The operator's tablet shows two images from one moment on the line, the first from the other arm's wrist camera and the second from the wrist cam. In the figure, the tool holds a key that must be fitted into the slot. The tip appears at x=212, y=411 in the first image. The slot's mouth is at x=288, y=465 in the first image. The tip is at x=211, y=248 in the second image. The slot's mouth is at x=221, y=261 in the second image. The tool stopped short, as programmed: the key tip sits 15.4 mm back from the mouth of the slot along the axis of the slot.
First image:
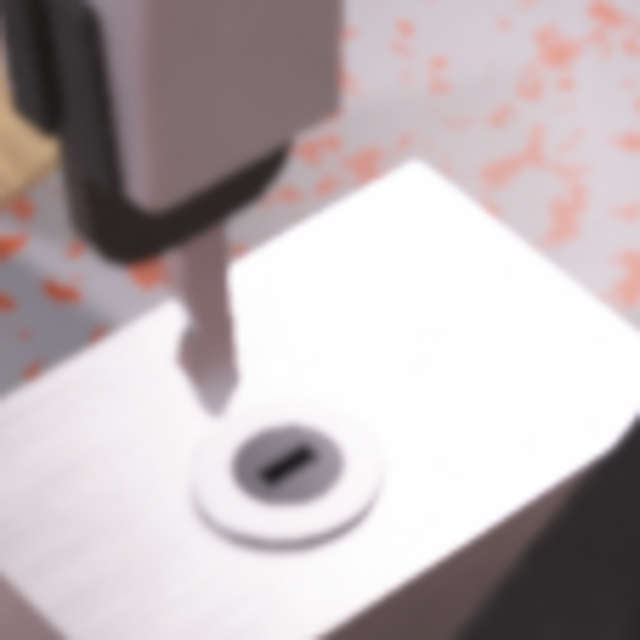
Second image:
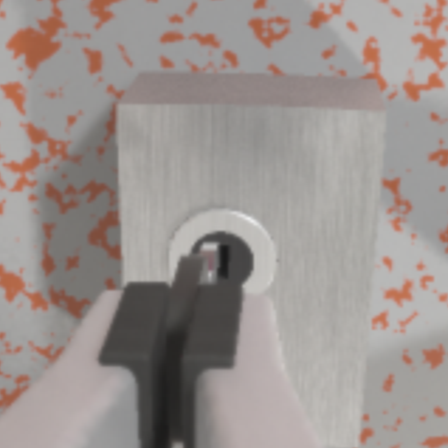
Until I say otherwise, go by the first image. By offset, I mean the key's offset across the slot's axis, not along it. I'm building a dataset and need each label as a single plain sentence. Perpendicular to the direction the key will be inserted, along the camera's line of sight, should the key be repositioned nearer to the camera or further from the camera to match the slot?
It should be repositioned further from the camera.

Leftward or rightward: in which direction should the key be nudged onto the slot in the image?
Rightward

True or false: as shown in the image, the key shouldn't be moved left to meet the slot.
True

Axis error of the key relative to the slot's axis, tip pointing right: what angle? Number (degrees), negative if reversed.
0
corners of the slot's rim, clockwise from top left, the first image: x=254, y=473, x=305, y=442, x=322, y=456, x=271, y=488
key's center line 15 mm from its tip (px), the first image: x=200, y=307
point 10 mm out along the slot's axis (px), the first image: x=282, y=401
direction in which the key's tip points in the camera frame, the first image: [-0.06, 0.69, 0.72]
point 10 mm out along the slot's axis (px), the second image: x=217, y=282
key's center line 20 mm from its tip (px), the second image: x=200, y=296
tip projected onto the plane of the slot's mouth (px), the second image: x=218, y=218
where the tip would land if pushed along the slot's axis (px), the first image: x=224, y=510

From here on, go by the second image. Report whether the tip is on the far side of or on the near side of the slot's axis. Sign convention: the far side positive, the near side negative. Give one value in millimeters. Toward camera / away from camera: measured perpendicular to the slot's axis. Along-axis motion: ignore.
-8.6

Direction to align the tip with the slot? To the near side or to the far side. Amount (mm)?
8.6 mm to the far side
